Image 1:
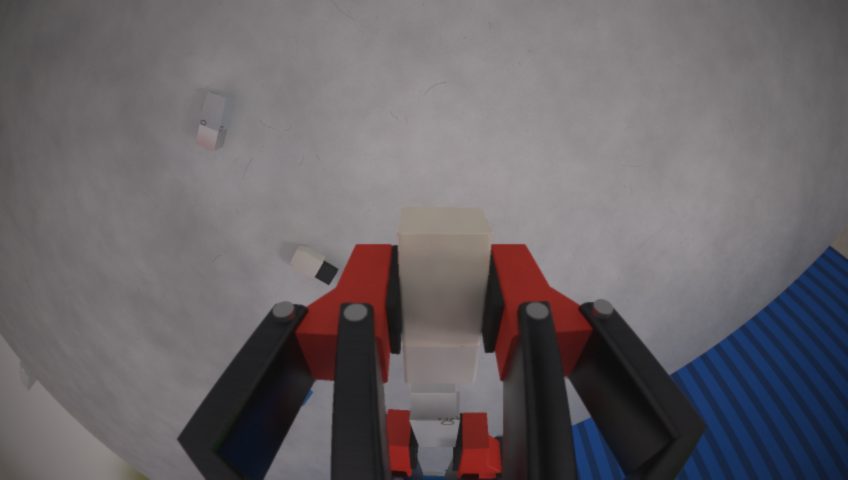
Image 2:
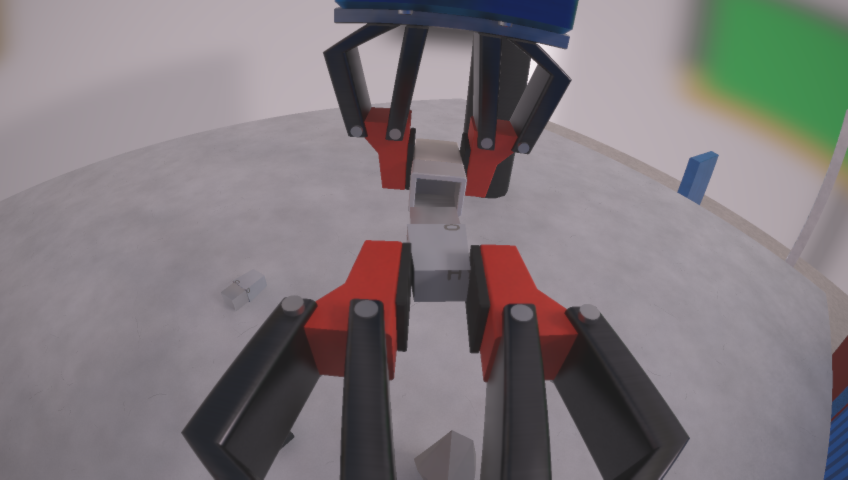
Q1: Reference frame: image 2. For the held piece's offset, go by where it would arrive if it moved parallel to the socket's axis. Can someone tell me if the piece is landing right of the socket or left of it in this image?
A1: It's landing left of it.
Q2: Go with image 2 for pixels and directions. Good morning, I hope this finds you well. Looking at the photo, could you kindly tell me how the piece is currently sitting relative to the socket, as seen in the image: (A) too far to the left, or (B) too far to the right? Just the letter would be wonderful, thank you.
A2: A
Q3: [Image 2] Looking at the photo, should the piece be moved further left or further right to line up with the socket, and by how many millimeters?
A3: Further right, 2.0 mm
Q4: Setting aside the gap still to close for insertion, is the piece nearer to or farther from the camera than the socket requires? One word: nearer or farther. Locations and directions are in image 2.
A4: farther
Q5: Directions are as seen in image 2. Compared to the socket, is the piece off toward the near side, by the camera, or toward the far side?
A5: Toward the far side, 3.8 mm.
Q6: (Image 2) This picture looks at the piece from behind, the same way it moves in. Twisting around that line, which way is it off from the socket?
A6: Counterclockwise.
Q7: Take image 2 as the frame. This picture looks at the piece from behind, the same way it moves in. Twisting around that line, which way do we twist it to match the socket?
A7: Clockwise.
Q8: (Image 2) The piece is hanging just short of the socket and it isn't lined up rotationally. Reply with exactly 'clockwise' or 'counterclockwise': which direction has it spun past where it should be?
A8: counterclockwise
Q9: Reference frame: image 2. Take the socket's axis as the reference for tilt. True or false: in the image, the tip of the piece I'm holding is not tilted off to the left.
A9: False
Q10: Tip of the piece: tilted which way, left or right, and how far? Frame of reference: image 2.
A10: 4° to the left
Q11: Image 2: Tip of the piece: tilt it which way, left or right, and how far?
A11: 4° to the right
